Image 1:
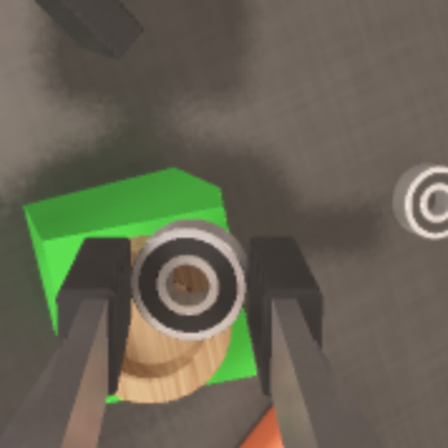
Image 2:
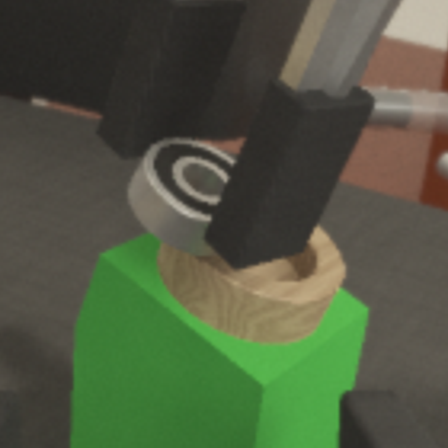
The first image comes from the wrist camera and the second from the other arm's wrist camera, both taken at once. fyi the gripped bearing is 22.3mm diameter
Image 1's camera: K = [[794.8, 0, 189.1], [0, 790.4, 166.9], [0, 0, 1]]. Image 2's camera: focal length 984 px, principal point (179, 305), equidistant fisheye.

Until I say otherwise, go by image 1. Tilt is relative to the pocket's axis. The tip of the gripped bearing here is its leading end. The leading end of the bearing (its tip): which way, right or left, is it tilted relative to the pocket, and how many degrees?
Right, 8°

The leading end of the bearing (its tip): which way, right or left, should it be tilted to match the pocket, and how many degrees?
Left, 8°

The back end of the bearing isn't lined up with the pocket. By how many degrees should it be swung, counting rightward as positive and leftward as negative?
+8°

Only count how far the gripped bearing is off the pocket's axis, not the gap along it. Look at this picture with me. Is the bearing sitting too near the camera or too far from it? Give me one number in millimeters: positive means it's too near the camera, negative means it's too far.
+13.1 mm

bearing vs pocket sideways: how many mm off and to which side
8.1 mm, right

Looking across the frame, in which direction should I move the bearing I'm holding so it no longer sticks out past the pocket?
To the left.
